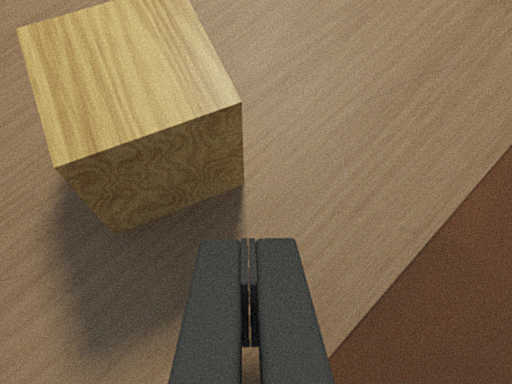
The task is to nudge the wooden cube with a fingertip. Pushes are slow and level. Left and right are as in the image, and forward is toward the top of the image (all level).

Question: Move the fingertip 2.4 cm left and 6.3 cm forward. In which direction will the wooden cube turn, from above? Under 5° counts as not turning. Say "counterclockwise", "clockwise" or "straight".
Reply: counterclockwise
